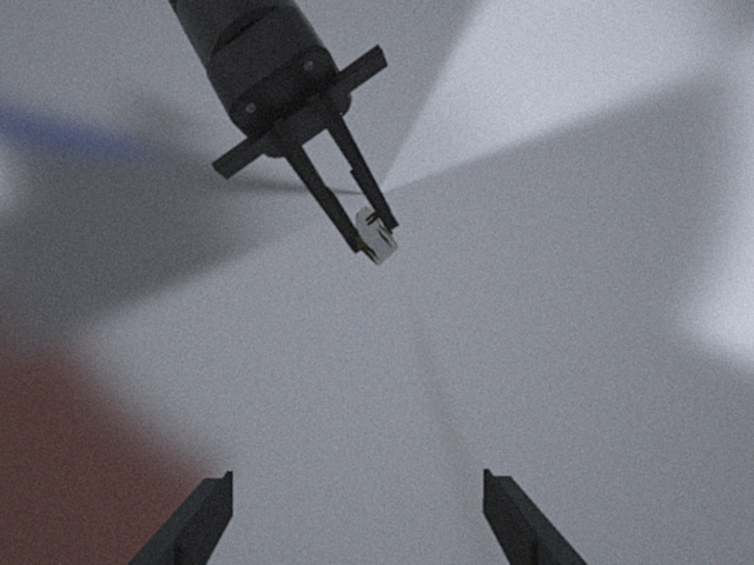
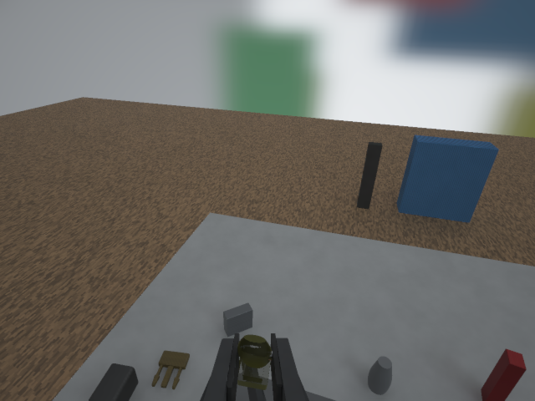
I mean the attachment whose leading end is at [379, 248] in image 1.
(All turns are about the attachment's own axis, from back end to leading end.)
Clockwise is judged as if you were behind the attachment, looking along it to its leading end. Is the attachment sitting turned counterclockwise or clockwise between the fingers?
clockwise
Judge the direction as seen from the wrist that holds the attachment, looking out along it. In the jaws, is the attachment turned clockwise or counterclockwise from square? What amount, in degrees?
clockwise, 10°
